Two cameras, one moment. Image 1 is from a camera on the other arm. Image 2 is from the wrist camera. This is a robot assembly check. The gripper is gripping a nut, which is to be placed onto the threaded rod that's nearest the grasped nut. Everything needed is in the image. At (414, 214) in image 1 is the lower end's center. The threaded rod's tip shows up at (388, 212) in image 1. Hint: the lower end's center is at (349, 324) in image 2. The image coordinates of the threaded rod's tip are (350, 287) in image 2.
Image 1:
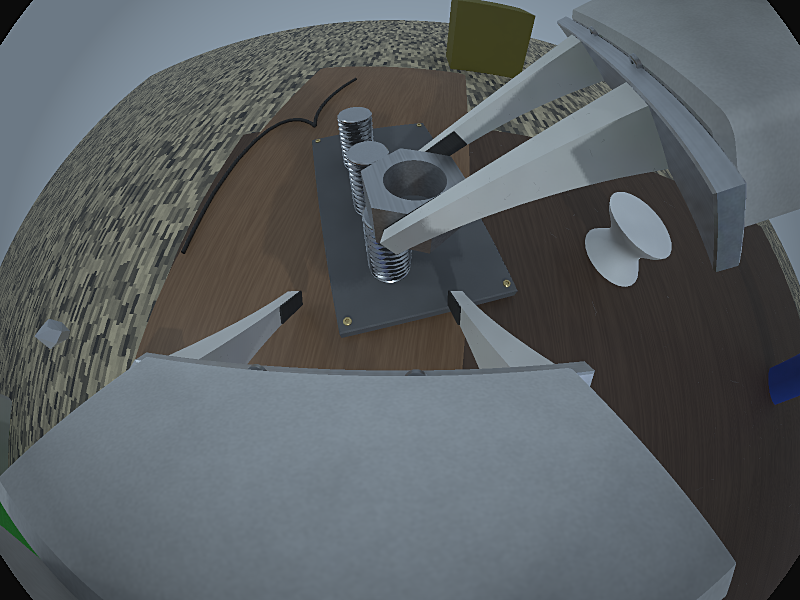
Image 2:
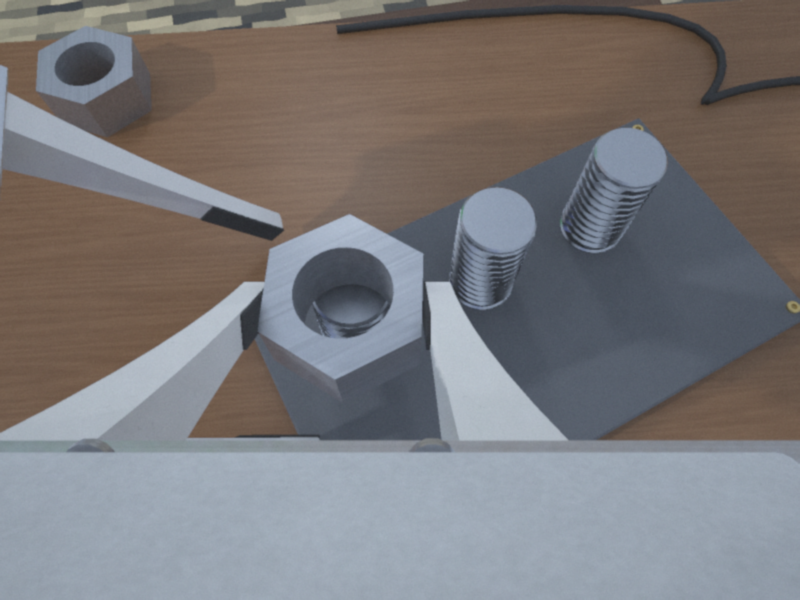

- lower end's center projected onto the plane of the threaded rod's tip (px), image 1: (413, 216)
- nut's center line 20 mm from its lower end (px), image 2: (343, 291)
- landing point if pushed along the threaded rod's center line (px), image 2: (350, 325)
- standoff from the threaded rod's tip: 1.3 mm
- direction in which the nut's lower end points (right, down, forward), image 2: [0.00, 0.43, 0.90]
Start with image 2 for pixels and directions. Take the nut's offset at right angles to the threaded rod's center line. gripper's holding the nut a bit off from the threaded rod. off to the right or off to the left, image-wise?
to the left
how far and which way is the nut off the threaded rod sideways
2.3 mm left
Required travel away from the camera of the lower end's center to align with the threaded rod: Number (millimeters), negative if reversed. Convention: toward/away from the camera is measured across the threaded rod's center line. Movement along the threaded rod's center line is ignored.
+11.4
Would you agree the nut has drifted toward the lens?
Yes
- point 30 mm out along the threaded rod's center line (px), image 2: (340, 234)
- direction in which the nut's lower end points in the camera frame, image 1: [0.02, 0.45, 0.89]
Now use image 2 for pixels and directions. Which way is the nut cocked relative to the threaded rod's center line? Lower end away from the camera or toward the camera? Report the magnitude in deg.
toward, 2°
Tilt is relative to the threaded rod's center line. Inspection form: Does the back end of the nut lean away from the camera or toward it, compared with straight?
The back end leans 2° away from the camera.
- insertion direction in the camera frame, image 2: [0.00, 0.40, 0.92]
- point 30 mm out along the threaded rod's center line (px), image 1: (386, 157)
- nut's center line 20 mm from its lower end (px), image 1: (415, 179)
